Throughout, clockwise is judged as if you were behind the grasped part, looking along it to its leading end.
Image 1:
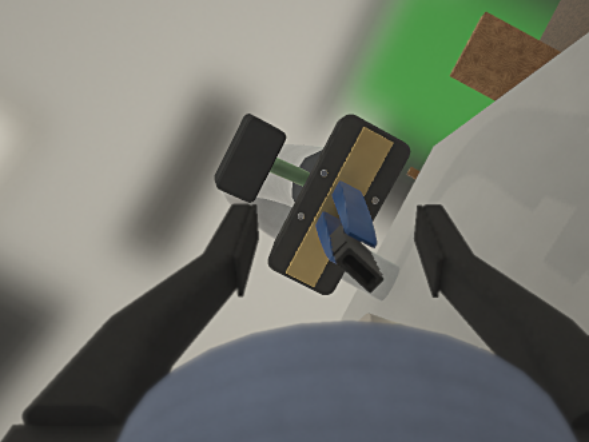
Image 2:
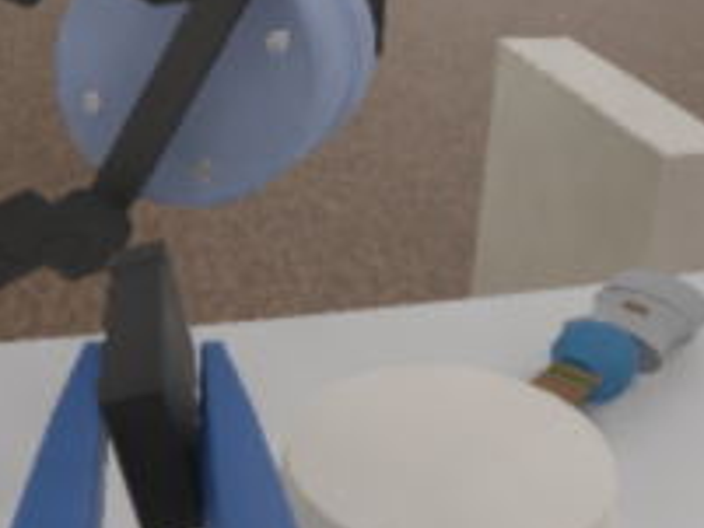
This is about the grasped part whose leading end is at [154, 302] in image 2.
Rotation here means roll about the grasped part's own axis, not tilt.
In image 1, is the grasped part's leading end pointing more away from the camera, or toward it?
toward

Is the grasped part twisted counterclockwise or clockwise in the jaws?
counterclockwise

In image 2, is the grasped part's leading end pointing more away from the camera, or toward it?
away
